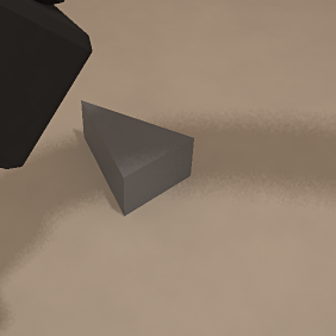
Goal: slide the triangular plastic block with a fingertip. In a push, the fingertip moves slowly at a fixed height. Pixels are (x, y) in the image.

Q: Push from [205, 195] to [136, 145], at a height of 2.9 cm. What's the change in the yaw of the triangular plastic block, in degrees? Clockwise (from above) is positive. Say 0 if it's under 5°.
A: 0
